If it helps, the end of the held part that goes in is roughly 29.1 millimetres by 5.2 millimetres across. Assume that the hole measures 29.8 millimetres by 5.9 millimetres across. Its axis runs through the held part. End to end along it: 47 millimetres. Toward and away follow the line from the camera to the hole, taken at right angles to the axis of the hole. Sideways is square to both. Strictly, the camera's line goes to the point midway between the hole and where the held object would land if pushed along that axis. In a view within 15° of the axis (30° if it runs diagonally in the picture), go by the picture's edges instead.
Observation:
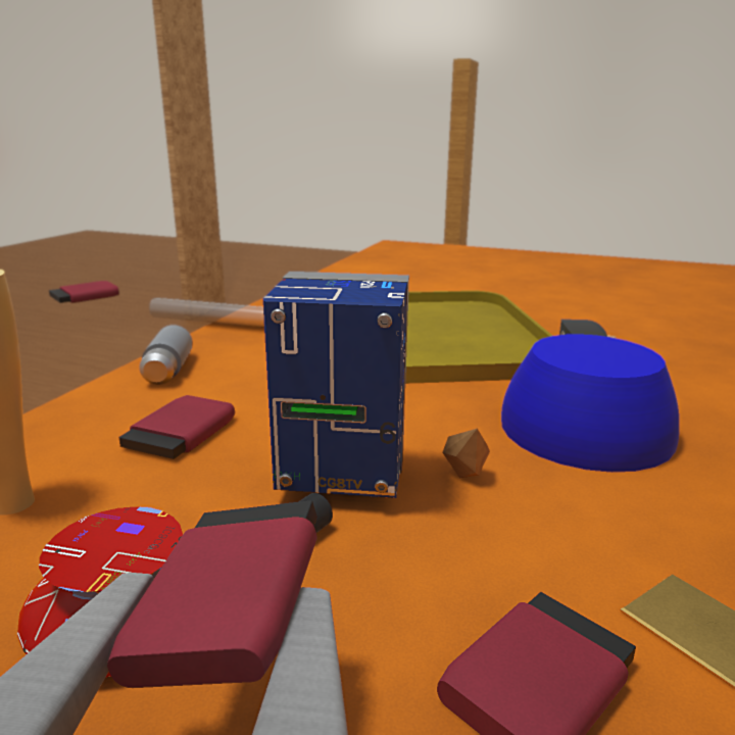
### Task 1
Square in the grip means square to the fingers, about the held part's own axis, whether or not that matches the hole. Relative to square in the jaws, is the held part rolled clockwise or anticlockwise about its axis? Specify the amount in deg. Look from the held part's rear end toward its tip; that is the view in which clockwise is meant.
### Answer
13° anticlockwise
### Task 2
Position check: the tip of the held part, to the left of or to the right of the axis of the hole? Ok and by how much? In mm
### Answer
4.8 mm left
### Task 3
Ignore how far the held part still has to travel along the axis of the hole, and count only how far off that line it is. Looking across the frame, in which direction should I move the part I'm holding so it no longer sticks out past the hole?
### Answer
To the right.
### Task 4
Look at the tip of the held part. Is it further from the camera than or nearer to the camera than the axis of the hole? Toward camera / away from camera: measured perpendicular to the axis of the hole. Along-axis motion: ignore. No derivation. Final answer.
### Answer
nearer
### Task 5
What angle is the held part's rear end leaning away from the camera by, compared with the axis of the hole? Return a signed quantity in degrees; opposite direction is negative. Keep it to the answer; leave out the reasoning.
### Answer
2
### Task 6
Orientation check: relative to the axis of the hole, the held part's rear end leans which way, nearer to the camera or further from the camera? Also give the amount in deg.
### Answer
2° further
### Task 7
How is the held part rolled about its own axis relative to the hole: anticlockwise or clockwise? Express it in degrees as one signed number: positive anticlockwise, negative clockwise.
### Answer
13
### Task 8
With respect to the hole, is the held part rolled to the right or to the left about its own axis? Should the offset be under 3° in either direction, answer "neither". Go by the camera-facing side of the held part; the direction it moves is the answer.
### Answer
left
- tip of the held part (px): x=259, y=514
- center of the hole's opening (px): x=323, y=412
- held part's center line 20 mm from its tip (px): x=233, y=568
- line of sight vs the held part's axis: 40°
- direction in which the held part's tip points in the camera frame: [0.13, -0.38, 0.92]
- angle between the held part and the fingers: 1°
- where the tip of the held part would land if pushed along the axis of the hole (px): x=313, y=400
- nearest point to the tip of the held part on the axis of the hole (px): x=274, y=529
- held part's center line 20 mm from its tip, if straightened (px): x=235, y=567
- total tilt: 2°
